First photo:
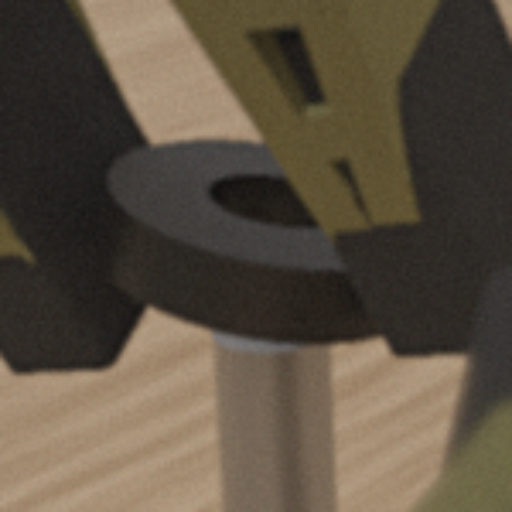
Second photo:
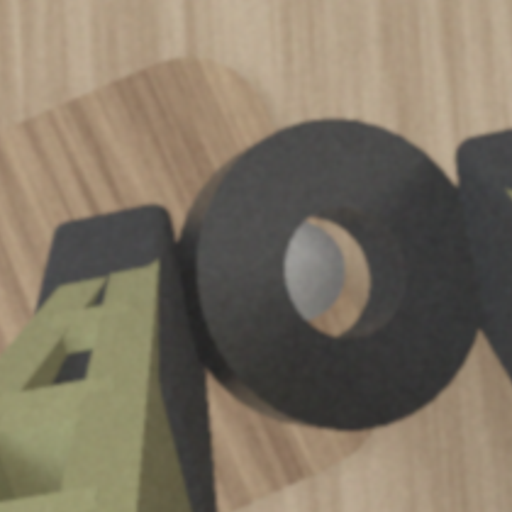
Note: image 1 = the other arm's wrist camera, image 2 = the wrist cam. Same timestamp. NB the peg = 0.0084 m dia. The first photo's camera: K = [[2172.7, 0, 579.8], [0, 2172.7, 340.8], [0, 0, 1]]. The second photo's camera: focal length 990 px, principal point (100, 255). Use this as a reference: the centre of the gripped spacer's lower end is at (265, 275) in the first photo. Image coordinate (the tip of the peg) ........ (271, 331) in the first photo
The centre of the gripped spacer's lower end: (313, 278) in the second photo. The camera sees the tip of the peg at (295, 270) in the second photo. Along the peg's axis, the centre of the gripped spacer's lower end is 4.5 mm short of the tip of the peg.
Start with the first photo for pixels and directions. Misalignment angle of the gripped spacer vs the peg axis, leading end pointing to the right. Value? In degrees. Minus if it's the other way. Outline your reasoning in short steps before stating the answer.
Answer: Leading end at (265, 275)
10 mm back along its center line: (287, 140)
If it were straight, that would be at (258, 134)
The difference has a component of 28.4 px to the right
At about 14.94 px/mm, that's 28.4 / 14.94 = 1.9 mm
Its rear end leans asin(1.9 / 10) = 11° that way, so its leading end points to the left
Answer: -11

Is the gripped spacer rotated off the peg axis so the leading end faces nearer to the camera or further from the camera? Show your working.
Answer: If it were straight, the gripped spacer would be seen about 71° from end-on
It's seen about 67° from end-on
Its rear end leans 71 - 67 = 4° nearer to the camera, so its leading end points further from the camera
Answer: Further

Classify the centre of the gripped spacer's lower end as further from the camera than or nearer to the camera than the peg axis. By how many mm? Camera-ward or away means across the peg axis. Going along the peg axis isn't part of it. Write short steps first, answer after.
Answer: The first photo: leading end at (265, 275), peg at (271, 331)
The second photo: leading end at (313, 278), peg at (295, 270)
Let g be the gap along the axis, d the offset away from the first photo's camera, and s the offset to the right in the first photo
s ≈ -0.2 mm
In the first photo it looks 3.9 mm out along the axis: 0.94 g + 0.34 d = 3.9
In the second photo it looks 0.8 mm across the axis (down is positive): -0.83 d - 0.56 s = 0.8
Solving: g = 4.4 mm, d = -0.8 mm
Answer: Nearer, 0.8 mm
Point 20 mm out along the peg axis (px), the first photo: (258, 52)
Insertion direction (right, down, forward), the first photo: [-0.01, 0.94, 0.35]
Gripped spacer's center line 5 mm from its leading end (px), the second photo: (342, 272)
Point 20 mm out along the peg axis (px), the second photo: (368, 260)
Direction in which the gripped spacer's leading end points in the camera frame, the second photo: [-0.23, 0.11, 0.97]
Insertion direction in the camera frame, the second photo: [-0.03, 0.05, 1.00]
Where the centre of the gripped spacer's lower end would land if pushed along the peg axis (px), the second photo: (299, 280)
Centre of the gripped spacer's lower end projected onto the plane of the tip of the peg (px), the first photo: (268, 335)

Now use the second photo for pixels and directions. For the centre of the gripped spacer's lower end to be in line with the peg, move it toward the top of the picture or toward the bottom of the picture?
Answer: Up
